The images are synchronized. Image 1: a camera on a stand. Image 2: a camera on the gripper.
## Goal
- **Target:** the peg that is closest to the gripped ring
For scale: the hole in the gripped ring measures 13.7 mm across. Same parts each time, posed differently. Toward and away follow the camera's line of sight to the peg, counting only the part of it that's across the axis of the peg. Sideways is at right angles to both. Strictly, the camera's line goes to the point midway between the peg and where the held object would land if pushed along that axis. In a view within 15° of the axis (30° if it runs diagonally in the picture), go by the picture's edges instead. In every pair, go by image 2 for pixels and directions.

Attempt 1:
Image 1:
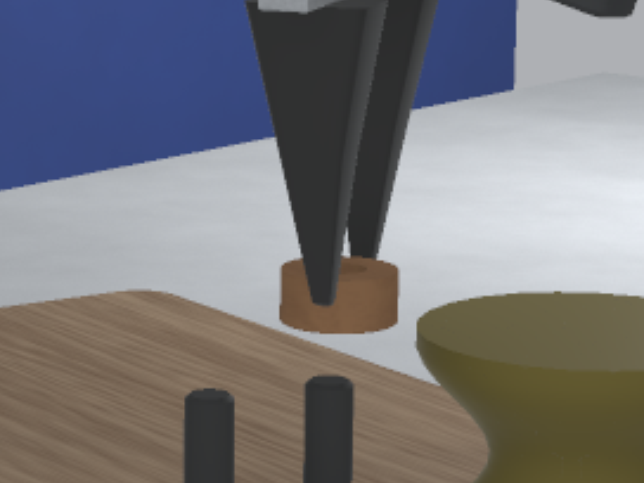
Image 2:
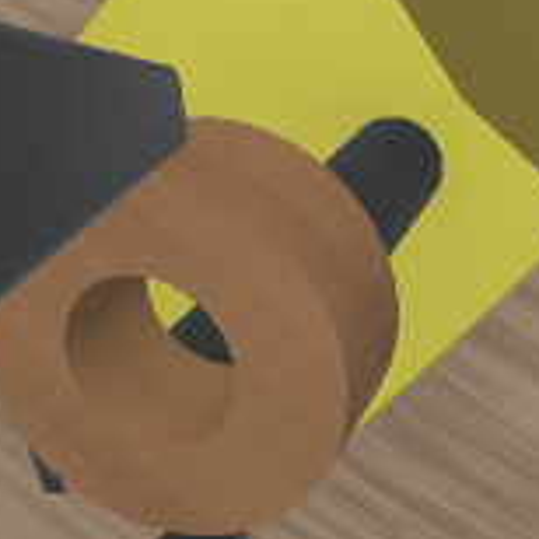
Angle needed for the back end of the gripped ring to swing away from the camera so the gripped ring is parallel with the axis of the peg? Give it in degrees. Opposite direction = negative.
0
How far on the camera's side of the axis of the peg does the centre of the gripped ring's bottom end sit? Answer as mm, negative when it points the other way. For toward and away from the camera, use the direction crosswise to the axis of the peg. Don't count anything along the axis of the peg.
4.4
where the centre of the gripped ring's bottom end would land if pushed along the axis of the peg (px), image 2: [282, 232]

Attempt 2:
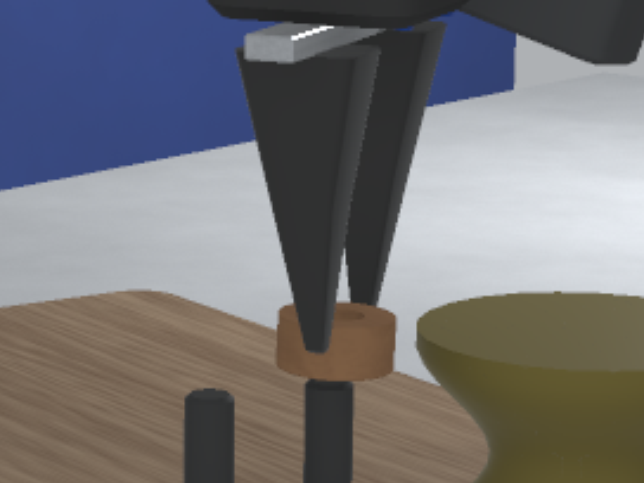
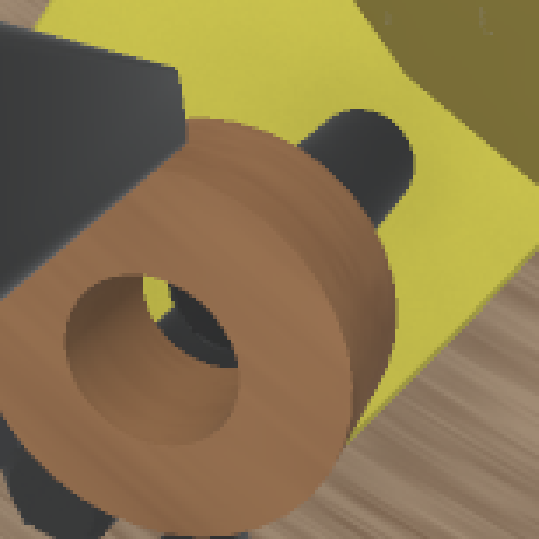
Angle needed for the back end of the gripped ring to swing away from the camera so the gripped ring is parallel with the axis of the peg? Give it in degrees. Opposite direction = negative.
2
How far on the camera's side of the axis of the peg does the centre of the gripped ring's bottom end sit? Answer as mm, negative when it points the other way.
1.7
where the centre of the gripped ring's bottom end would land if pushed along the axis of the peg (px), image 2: [233, 278]

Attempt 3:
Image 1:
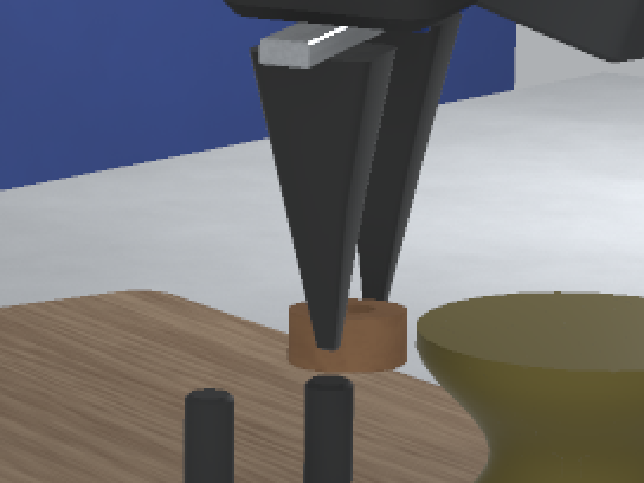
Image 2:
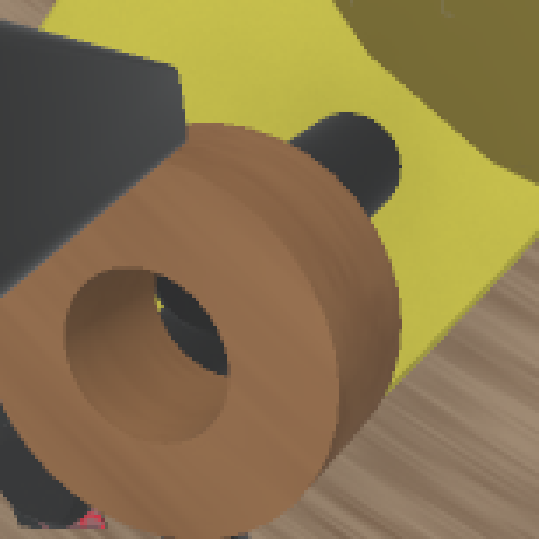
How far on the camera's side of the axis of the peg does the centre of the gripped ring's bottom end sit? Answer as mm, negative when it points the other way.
3.8
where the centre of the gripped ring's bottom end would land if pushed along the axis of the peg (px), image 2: [253, 279]
